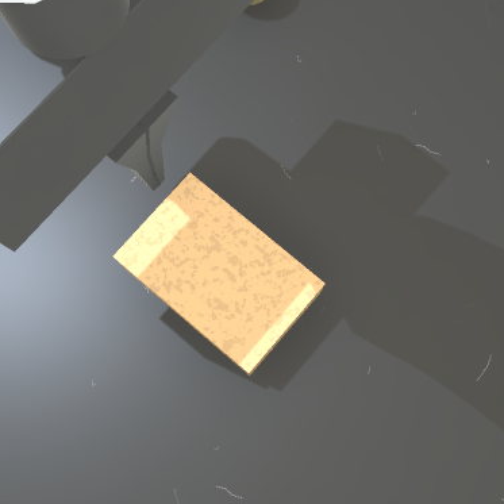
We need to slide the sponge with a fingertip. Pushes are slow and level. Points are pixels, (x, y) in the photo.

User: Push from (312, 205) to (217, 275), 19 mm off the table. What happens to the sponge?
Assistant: It slides along with almost no turn.
